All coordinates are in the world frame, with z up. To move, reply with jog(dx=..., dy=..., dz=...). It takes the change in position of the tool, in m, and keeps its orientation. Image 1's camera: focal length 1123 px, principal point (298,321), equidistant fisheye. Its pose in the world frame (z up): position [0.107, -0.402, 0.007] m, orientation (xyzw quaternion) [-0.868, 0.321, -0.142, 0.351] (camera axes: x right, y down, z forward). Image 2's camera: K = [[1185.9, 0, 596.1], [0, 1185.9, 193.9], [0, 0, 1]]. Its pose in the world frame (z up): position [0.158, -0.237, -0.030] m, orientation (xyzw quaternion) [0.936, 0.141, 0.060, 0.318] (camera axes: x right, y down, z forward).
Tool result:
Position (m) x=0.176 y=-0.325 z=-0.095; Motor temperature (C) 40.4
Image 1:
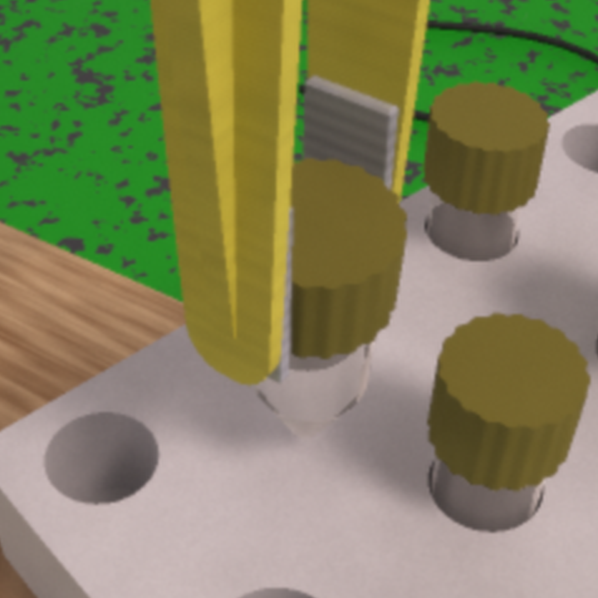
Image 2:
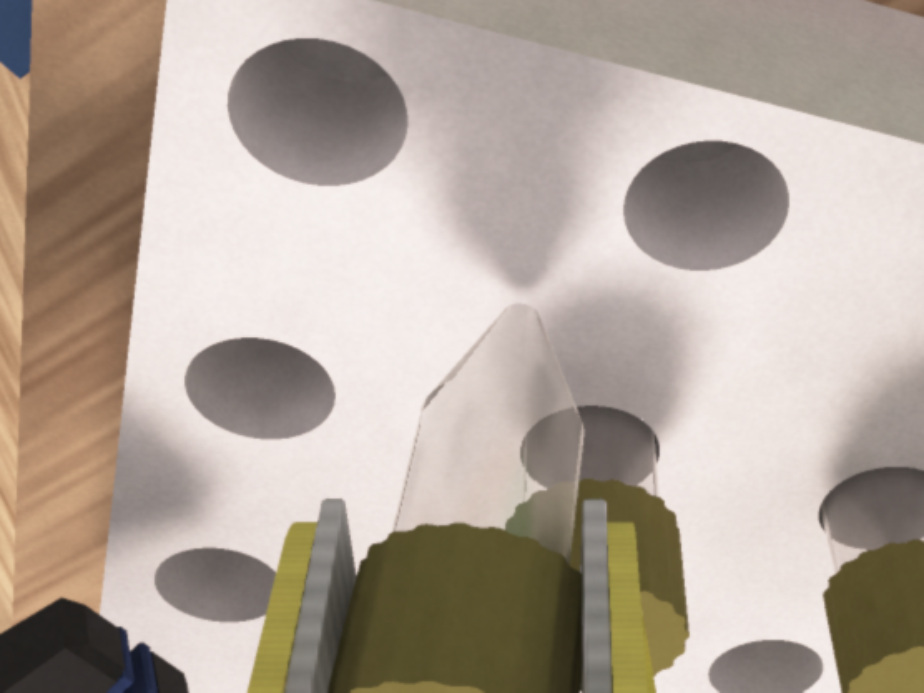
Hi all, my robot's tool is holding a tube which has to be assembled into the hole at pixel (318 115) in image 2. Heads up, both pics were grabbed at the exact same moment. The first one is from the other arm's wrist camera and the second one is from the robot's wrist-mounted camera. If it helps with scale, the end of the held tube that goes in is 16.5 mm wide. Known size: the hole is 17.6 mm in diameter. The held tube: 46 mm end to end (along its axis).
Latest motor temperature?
40.4 C

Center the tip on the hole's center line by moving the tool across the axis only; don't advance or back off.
jog(dx=-0.026, dy=0.017, dz=0.000)
